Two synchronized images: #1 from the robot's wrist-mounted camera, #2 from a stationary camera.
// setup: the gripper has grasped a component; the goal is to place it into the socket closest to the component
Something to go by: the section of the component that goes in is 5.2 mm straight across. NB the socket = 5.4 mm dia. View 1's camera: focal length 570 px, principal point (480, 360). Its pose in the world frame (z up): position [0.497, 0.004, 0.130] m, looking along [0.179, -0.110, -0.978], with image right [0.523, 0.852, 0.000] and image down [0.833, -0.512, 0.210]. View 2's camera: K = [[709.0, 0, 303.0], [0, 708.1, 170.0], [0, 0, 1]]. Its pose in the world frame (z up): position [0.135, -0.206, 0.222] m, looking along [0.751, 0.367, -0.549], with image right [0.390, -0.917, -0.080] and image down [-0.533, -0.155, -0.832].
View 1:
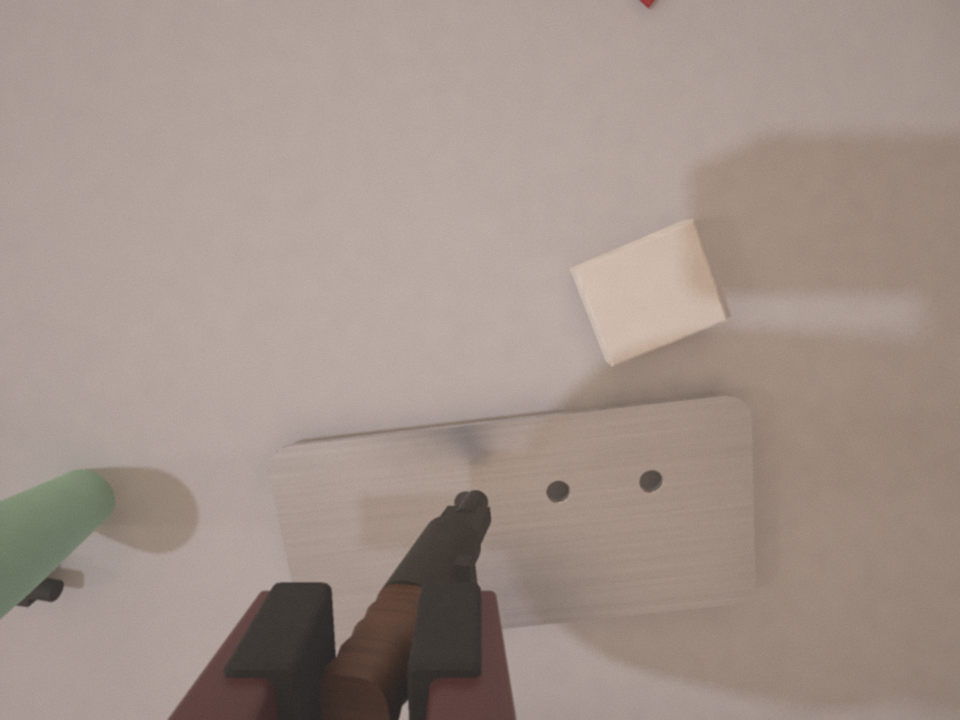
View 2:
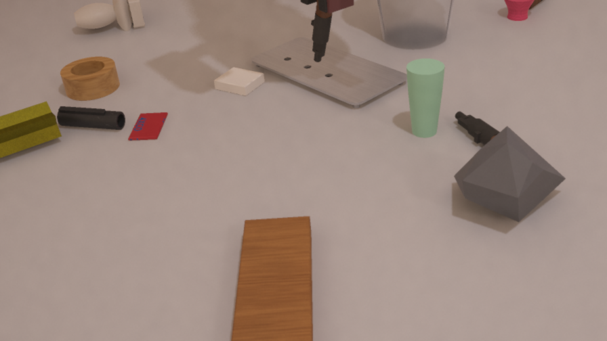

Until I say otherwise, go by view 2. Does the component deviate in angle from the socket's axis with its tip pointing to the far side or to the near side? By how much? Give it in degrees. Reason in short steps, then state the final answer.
Tip at (317, 60)
30 mm back along its center line: (322, 22)
If it were straight, that would be at (314, 18)
The difference has a component of 3.5 px to the near side
At about 0.57 px/mm, that's 3.5 / 0.57 = 6.1 mm
Its rear end leans asin(6.1 / 30) = 12° that way, so its tip points to the far side
Final answer: far side, 12°
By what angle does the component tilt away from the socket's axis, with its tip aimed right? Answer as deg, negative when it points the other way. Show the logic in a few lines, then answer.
Tip at (317, 60)
30 mm back along its center line: (322, 22)
If it were straight, that would be at (314, 18)
The difference has a component of 7.8 px right
At about 1.52 px/mm, that's 7.8 / 1.52 = 5.1 mm
Its rear end leans asin(5.1 / 30) = 10° that way, so its tip points left
Final answer: -10
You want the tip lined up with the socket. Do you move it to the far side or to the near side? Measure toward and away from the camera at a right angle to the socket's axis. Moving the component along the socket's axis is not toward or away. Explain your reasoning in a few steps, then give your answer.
View 2: tip at (317, 60), socket at (328, 75)
View 1: tip at (477, 500), socket at (466, 502)
Let g be the gap along the axis, d the offset away from view 2's camera, and s the offset to the right in view 2
s ≈ -7.0 mm
In view 2 it looks 10.8 mm out along the axis: 0.9 g + 0.44 d = 10.8
In view 1 it looks 2.3 mm across the axis (right is positive): 0.85 d - 0.53 s = 2.3
Solving: g = 12.8 mm, d = -1.7 mm
Final answer: far side
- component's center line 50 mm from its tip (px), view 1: (371, 677)
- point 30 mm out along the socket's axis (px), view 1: (462, 576)
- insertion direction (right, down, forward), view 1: [0.00, -0.21, 0.98]
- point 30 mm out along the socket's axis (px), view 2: (326, 34)
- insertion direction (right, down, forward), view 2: [0.08, 0.83, 0.55]
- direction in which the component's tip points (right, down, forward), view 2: [-0.10, 0.70, 0.71]
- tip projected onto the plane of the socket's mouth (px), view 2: (318, 77)
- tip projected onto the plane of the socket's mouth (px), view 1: (477, 475)
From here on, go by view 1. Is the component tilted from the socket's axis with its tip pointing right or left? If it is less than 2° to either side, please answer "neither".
right
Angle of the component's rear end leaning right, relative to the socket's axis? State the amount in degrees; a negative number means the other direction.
-15
